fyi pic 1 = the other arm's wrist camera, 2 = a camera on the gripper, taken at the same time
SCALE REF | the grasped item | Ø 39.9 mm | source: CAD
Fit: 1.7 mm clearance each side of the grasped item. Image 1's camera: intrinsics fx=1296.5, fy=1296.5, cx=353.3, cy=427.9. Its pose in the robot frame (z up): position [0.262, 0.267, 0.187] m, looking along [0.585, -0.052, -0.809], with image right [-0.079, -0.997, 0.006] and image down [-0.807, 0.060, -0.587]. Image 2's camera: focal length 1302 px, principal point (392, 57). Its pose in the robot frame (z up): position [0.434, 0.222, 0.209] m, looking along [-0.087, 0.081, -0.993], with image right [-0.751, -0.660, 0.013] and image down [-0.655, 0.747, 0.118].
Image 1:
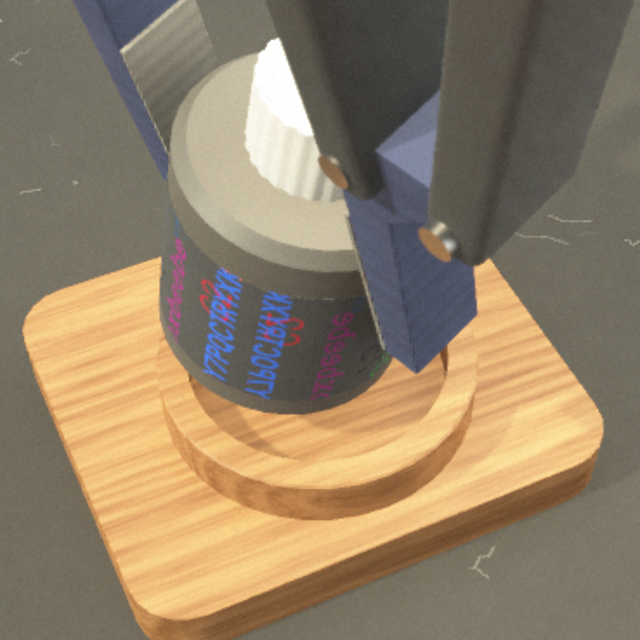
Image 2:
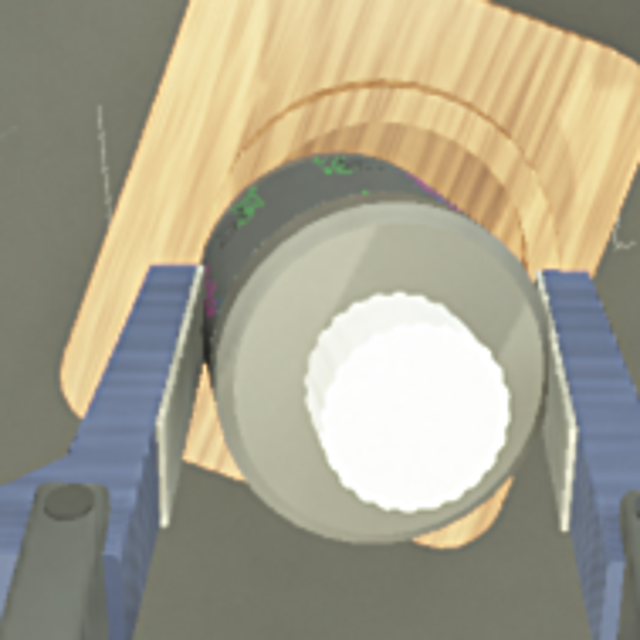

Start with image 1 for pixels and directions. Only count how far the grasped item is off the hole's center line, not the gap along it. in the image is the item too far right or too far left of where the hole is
too far left

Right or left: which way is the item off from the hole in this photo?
It's off to the left.

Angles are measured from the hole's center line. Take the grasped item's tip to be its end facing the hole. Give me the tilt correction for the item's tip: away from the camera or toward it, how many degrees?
Toward the camera, 6.9°

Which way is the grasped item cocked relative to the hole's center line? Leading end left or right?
Left

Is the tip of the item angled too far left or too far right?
Too far left

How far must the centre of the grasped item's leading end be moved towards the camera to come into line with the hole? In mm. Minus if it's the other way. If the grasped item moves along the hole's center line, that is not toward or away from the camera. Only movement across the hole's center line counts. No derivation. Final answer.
4

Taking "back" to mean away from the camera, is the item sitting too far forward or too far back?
too far back
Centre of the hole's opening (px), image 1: (317, 353)
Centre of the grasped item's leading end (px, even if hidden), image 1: (280, 315)
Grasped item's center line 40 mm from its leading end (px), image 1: (315, 153)
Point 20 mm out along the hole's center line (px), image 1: (315, 270)
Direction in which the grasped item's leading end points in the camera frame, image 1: [-0.17, 0.49, 0.86]
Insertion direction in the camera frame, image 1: [-0.01, 0.59, 0.81]
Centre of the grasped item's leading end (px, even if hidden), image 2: (332, 287)
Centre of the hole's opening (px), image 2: (381, 266)
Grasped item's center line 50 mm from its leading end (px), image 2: (408, 404)
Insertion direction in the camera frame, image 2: [-0.01, -0.12, 0.99]
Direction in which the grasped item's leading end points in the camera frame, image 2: [-0.21, -0.08, 0.98]
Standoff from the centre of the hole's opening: 5 mm
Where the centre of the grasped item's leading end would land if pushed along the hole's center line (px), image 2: (334, 277)
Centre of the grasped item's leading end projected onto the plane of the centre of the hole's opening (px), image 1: (281, 335)

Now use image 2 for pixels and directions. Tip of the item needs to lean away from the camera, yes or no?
No

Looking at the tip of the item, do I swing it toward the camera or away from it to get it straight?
Toward

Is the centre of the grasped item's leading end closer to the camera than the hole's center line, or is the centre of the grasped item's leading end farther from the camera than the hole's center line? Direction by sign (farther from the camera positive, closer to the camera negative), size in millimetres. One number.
2

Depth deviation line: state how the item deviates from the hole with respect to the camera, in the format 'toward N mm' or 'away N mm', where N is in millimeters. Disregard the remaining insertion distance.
away 2 mm
